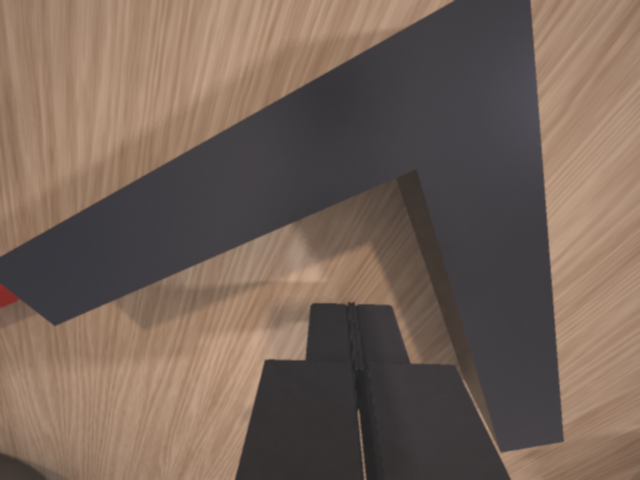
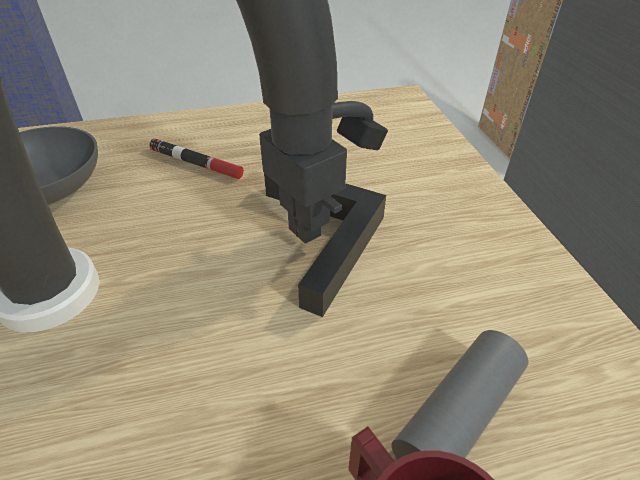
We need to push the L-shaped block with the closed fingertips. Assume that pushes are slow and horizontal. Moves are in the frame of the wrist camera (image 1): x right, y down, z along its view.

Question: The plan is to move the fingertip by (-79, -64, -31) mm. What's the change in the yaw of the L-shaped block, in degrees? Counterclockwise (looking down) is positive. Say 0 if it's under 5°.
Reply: -27
